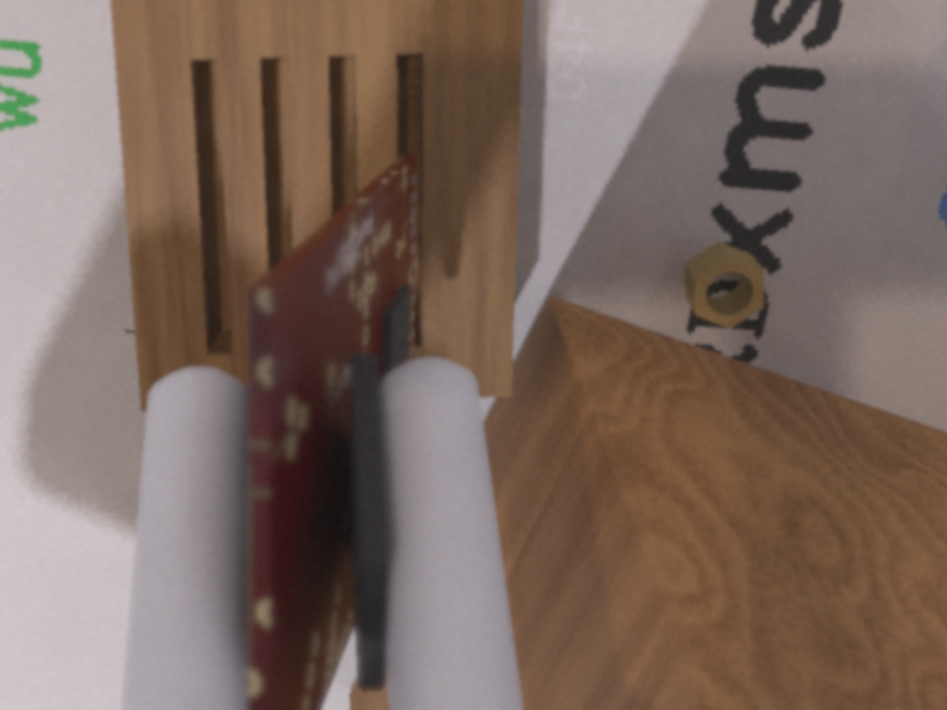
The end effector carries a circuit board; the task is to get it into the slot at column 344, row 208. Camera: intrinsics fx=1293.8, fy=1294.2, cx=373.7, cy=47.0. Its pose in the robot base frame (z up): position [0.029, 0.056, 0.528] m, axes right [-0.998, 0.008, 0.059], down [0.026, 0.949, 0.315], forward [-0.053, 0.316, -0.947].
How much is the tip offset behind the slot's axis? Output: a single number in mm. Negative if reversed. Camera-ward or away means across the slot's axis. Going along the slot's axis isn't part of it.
9.0
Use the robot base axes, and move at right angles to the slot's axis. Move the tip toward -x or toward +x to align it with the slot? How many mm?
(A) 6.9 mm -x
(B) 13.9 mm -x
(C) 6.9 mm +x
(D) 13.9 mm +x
C
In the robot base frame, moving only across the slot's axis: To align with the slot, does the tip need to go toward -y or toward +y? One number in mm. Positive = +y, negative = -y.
-8.3
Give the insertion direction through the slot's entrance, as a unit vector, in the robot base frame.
[0.00, 0.00, -1.00]
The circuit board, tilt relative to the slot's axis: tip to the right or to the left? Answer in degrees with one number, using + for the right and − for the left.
12
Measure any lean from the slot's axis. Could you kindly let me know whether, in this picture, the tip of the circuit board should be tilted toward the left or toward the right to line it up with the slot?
The tip should be tilted toward the left.
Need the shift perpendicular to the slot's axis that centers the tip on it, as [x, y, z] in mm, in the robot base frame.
[6.9, -8.3, 0.0]
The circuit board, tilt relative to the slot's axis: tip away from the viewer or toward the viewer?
away
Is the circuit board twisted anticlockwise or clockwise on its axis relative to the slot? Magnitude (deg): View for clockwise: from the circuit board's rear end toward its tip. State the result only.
0 degrees
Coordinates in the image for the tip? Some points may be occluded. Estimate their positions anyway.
x=408, y=317
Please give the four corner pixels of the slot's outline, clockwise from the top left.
x=328, y=55, x=355, y=55, x=359, y=349, x=334, y=350
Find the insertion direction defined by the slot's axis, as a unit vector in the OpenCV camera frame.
[-0.06, -0.32, 0.95]
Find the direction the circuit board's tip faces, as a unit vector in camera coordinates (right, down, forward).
[0.18, -0.06, 0.98]
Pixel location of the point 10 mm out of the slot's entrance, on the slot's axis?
x=347, y=245
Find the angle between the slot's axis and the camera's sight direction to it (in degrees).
26 degrees
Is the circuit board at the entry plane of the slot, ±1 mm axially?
no
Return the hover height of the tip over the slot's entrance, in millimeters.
12.7 mm
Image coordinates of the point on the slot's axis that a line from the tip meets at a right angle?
x=348, y=256
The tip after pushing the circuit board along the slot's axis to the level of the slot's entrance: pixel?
x=399, y=266
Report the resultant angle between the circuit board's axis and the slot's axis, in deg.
20 degrees
